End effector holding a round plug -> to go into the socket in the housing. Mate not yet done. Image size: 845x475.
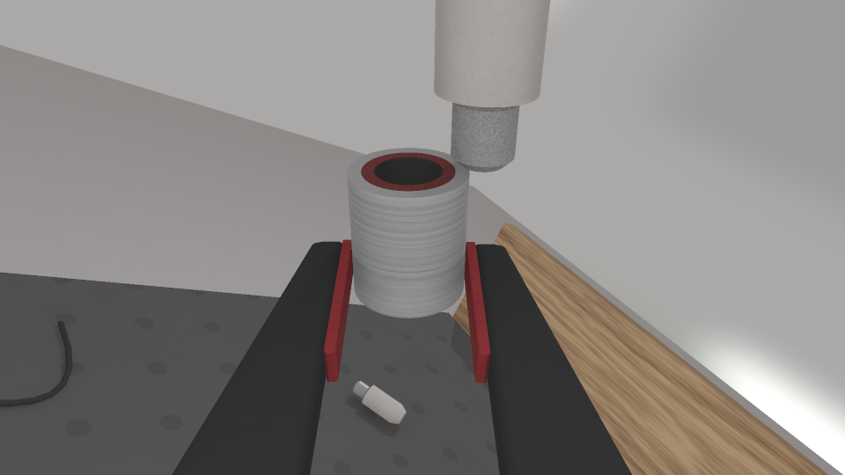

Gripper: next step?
Shift the round plug 14 mm to the left and 4 mm nearer to the camera. Then push it straight in.

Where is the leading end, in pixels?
(482, 163)

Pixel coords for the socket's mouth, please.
(408, 170)

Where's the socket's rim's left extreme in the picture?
(374, 169)

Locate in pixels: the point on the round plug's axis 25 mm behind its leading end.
(490, 27)

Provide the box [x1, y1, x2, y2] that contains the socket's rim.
[373, 157, 442, 185]

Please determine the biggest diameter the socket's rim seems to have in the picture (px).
69 px

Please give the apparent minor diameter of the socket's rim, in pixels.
28 px

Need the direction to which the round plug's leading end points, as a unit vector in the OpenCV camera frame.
[-0.01, 0.86, 0.50]

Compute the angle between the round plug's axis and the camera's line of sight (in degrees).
67 degrees

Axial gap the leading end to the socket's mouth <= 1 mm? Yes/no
Yes

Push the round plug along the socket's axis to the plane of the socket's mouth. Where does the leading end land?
(482, 163)
